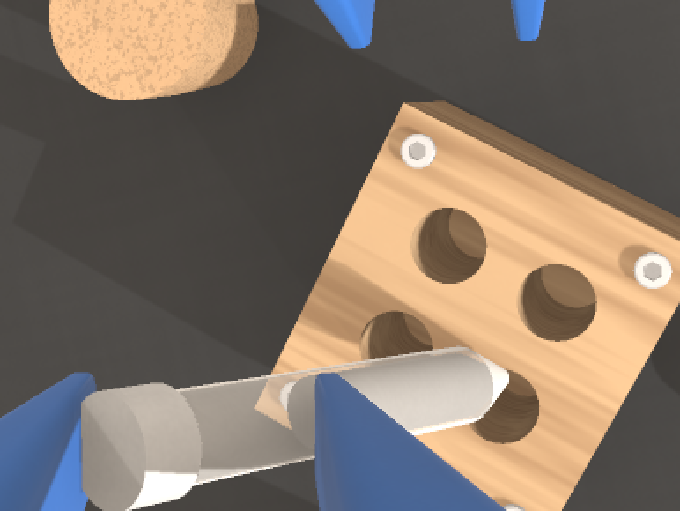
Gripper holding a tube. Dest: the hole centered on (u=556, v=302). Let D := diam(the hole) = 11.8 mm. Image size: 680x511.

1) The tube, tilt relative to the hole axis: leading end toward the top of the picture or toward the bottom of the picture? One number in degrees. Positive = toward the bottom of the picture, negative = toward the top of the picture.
2
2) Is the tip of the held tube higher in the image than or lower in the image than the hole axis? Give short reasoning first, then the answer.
Leading end at x=501, y=377, hole at x=556, y=302
Gap along the axis ≈ 3.0 mm
Pushed straight in, it lands at x=504, y=373
Its miss has a component of 73.5 px toward the bottom of the picture
Scale that way ≈ 6.49 px/mm
Offset = 73.5 / 6.49 = 11.3 mm
Answer: Lower
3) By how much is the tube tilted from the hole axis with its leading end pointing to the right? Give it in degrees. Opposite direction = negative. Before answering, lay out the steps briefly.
Leading end at x=501, y=377
50 mm back along its center line: x=268, y=421
If it were straight, that would be at x=440, y=466
The difference has a component of 183.9 px to the left
At about 8.16 px/mm, that's 183.9 / 8.16 = 22.5 mm
Its rear end leans asin(22.5 / 50) = 27° that way, so its leading end points to the right
Answer: 27
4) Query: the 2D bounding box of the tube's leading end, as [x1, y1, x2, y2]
[493, 368, 509, 386]
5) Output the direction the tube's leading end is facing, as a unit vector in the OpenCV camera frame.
[0.71, -0.03, 0.70]
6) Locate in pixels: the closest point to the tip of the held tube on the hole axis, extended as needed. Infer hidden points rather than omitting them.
x=554, y=305
